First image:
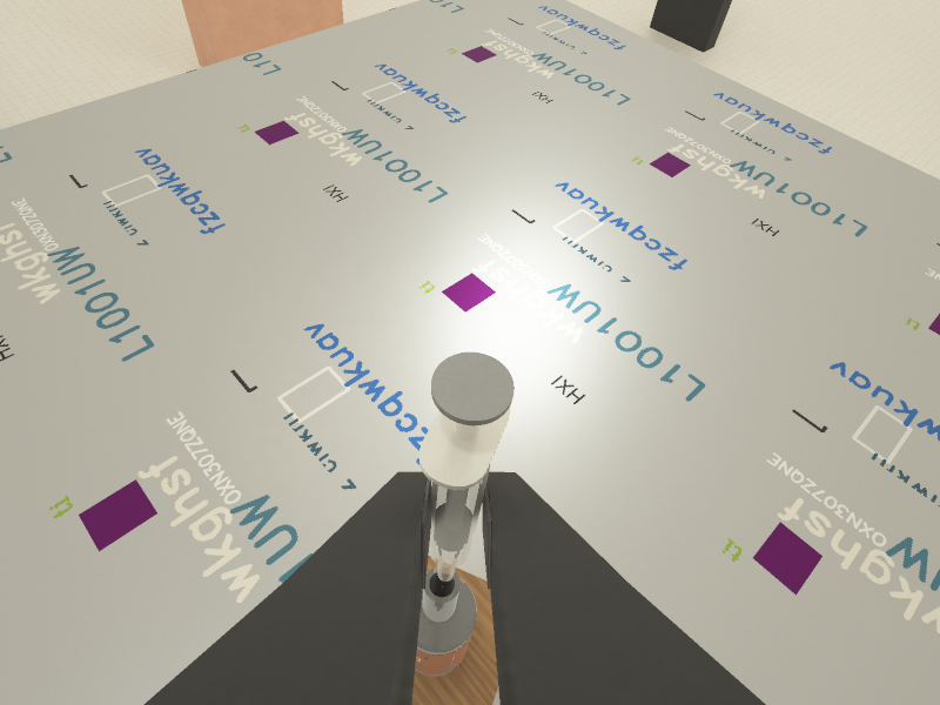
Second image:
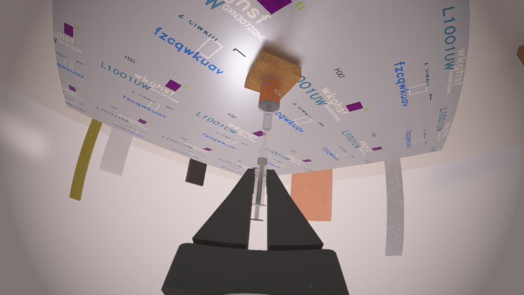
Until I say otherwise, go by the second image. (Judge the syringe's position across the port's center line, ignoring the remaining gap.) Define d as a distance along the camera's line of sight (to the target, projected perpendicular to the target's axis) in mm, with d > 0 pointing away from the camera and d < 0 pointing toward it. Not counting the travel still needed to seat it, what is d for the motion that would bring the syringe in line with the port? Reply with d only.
-2.9

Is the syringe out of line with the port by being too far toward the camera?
No

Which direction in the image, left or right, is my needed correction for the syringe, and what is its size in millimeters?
Right, 1.0 mm

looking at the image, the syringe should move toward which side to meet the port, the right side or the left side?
the right side
